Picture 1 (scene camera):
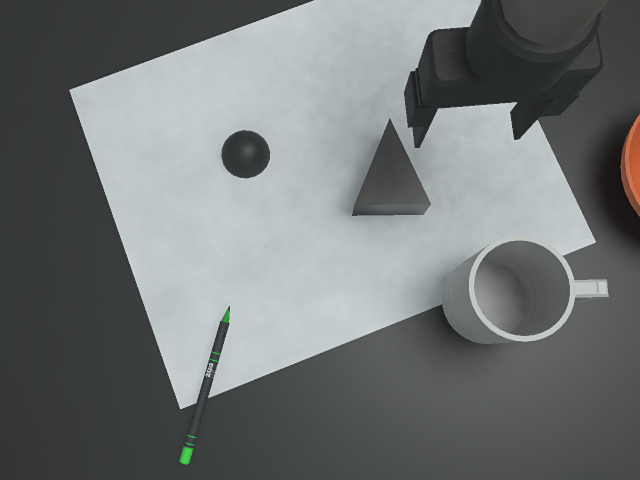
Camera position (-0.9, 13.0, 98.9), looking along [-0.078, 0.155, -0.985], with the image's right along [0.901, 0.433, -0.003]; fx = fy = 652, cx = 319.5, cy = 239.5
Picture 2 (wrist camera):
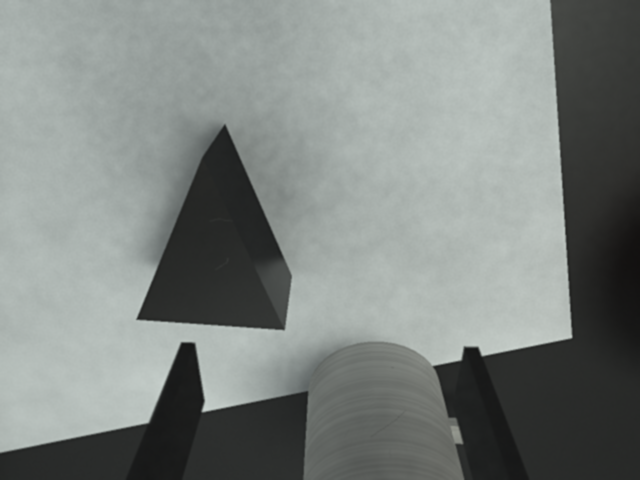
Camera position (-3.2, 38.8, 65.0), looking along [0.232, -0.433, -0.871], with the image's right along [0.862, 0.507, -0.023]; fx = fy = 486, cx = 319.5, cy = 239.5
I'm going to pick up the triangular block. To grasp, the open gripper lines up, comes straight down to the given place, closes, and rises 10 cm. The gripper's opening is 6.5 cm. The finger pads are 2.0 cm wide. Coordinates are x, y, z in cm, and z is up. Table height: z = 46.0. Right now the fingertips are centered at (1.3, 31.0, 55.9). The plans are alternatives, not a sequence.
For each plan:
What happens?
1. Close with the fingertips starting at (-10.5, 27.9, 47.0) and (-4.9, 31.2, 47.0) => The fingers miss it, and close on air.
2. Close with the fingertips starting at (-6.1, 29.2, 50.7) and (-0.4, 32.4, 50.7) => The fingers miss it, and close on air.
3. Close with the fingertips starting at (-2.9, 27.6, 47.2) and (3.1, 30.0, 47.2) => A finger hits the triangular block on the way in.
